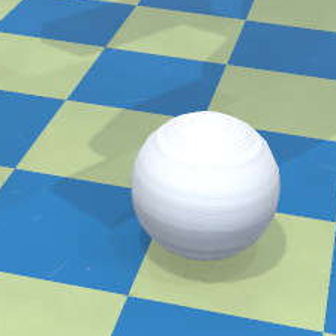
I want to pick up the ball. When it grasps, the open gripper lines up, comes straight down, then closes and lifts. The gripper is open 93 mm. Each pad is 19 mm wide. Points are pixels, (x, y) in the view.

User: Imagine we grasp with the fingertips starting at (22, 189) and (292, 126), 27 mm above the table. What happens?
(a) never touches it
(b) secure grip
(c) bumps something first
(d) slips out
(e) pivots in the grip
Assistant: b
